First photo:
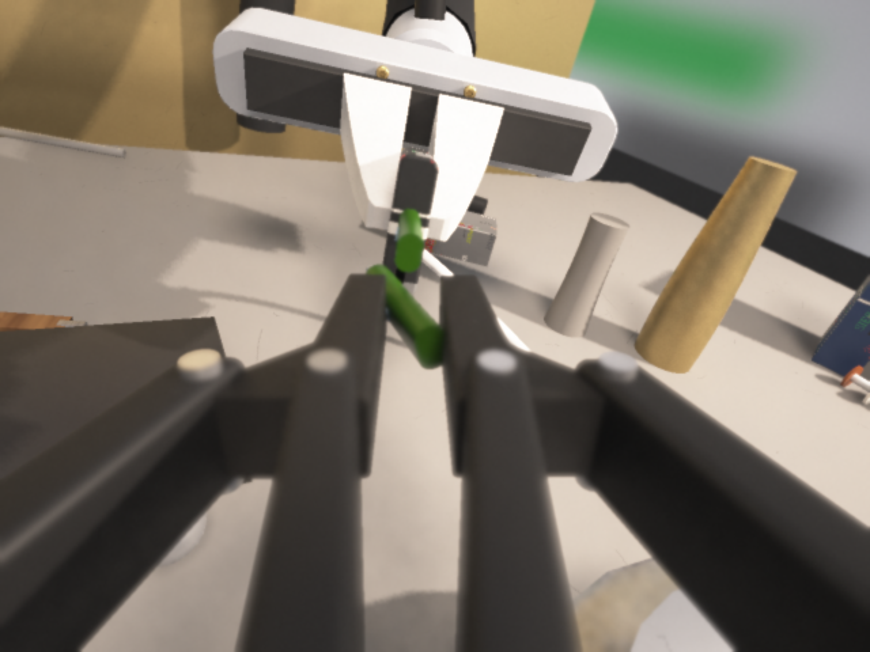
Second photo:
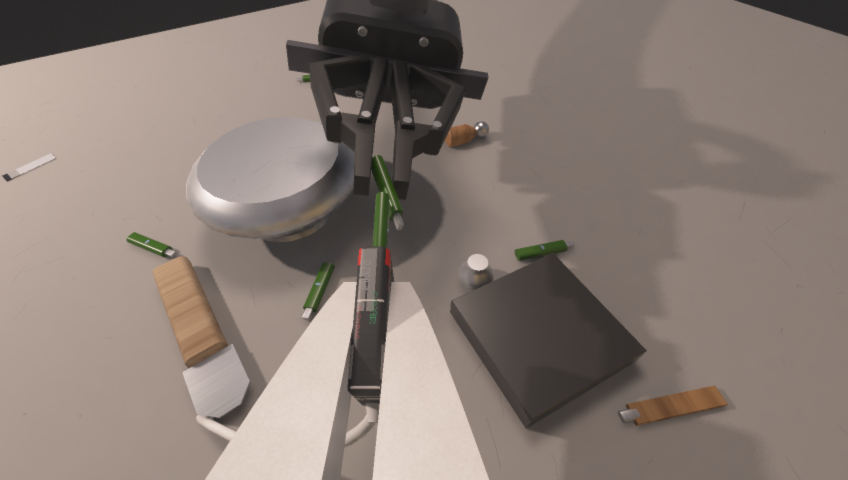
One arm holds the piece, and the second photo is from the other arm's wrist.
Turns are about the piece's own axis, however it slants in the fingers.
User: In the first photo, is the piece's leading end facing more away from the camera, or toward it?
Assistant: Away
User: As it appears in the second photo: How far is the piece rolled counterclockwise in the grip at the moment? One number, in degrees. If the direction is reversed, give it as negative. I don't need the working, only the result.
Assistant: -13
